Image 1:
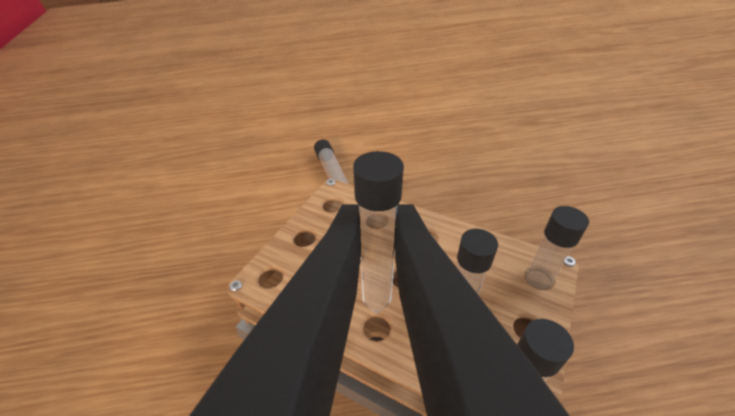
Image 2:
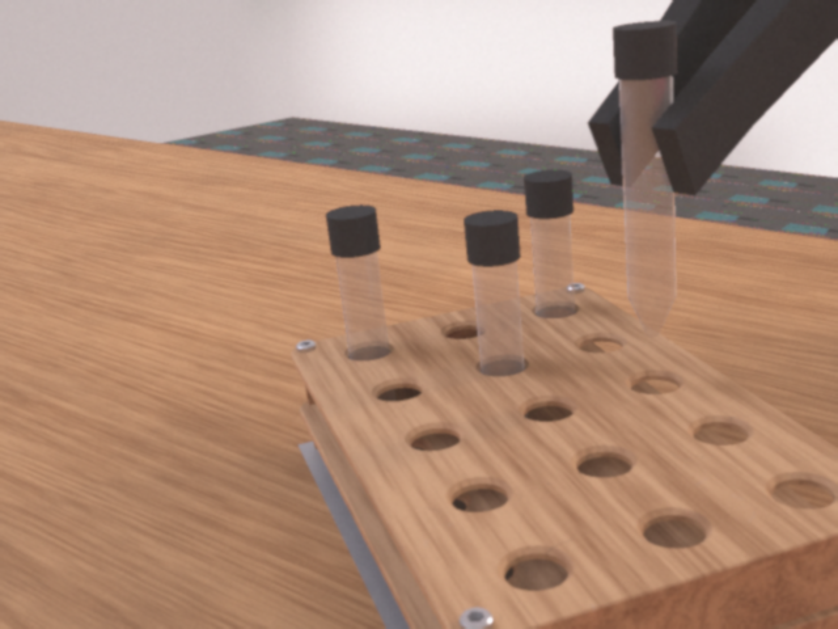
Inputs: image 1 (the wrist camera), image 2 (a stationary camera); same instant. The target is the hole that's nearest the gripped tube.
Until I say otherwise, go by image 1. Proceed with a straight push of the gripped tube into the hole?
Yes. It's lined up and straight, so push it straight in.
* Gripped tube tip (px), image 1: (376, 310)
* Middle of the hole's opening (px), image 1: (376, 326)
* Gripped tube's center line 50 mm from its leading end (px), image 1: (377, 238)
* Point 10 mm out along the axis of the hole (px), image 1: (376, 316)
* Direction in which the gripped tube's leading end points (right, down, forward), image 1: [0.01, 0.73, 0.69]
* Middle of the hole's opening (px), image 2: (654, 381)
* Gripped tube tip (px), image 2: (653, 334)
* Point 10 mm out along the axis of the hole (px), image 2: (653, 349)
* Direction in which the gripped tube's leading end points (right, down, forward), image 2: [0.10, 0.92, 0.37]
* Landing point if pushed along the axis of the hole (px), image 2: (654, 382)
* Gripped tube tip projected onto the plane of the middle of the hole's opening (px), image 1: (376, 326)
